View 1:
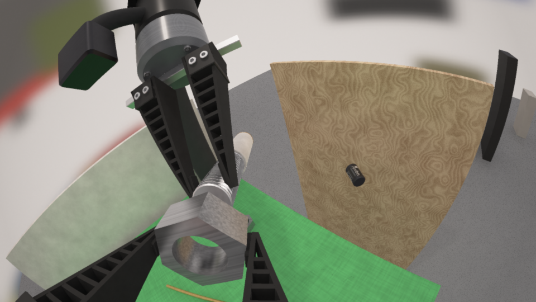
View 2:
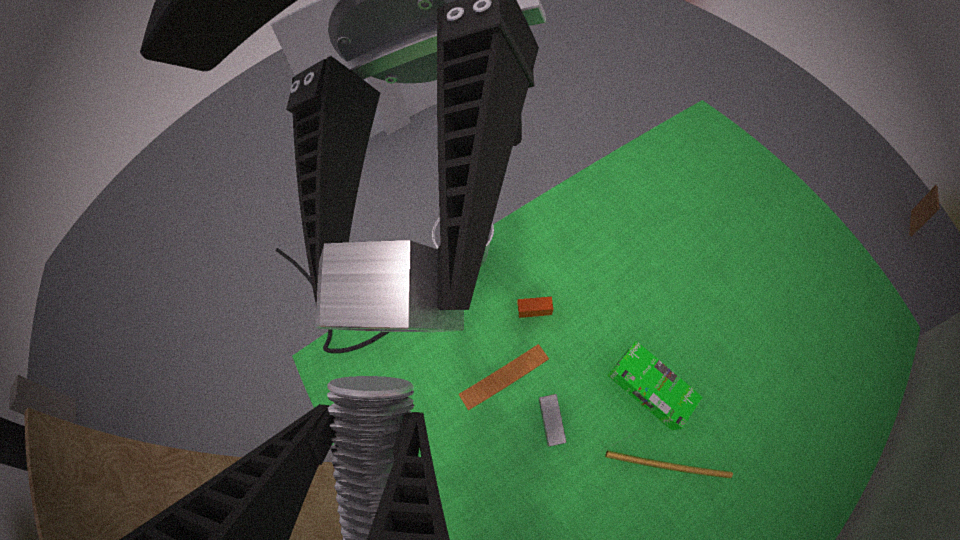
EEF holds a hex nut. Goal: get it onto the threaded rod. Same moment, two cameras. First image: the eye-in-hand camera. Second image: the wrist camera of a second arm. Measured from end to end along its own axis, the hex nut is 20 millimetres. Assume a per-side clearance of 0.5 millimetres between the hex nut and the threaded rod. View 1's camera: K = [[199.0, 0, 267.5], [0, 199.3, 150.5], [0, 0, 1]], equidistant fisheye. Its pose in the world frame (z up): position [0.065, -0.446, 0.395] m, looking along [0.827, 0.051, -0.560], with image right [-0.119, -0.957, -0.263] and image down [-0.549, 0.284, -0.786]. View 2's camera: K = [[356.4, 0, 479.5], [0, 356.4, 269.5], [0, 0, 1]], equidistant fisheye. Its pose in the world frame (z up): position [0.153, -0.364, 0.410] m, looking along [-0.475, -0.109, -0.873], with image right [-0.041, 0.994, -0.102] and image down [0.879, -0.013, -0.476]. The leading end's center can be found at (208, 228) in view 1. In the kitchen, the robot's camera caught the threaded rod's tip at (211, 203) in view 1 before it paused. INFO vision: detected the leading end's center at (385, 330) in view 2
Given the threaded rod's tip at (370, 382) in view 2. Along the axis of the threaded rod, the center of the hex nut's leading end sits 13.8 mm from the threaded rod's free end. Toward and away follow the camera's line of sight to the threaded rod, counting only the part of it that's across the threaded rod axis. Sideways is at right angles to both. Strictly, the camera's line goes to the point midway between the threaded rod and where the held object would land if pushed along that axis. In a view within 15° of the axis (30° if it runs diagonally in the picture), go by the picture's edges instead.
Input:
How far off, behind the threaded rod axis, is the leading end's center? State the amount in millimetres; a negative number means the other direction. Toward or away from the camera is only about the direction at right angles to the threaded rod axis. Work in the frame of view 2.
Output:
6
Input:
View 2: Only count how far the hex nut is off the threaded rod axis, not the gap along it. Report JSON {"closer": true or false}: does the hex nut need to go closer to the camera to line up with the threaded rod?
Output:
{"closer": true}
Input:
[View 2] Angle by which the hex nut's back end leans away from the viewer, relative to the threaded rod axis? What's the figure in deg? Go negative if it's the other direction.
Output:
3
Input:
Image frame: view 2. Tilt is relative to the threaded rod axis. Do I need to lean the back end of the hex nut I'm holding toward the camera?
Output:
Yes.
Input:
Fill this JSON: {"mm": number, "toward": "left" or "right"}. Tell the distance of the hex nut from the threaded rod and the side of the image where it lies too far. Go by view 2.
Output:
{"mm": 4, "toward": "right"}
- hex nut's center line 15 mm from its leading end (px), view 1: (201, 249)
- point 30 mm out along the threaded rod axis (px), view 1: (195, 236)
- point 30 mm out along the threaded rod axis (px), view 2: (371, 270)
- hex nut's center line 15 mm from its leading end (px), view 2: (386, 277)
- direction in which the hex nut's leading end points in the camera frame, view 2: [0.01, 0.98, -0.19]
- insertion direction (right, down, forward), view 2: [0.00, 0.99, -0.13]
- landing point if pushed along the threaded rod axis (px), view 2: (385, 378)
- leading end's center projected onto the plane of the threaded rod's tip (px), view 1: (214, 214)
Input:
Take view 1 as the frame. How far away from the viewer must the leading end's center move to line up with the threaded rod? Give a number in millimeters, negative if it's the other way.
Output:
-6
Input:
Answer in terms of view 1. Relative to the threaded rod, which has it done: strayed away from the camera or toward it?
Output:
away
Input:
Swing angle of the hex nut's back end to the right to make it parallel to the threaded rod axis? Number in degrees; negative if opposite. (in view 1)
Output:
-3
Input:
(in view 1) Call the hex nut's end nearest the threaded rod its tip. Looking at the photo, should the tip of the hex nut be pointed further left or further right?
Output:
It should be pointed further right.
